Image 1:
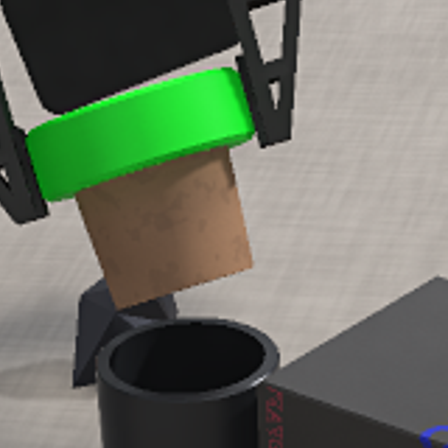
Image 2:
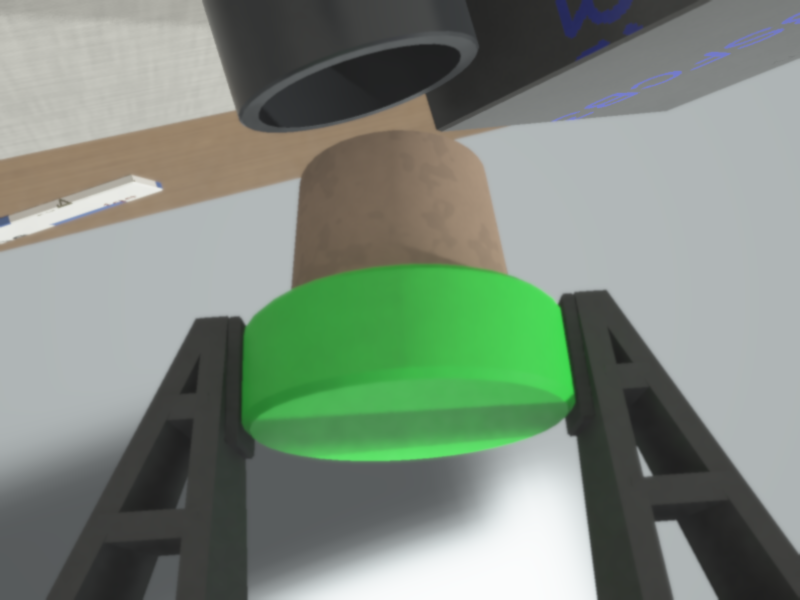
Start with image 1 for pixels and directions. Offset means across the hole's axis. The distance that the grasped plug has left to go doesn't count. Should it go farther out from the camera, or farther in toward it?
Farther out from the camera, 1.0 mm.
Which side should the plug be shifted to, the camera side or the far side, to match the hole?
The far side, 1.0 mm.
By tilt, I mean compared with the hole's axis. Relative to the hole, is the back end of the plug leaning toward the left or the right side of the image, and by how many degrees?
Toward the left side, 13.3 degrees
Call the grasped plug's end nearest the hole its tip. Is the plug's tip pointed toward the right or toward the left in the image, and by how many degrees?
Toward the right, 13.3°
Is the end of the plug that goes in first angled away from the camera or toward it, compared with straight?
toward
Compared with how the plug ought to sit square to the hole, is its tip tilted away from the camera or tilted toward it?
Toward it
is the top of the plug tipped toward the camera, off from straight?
no
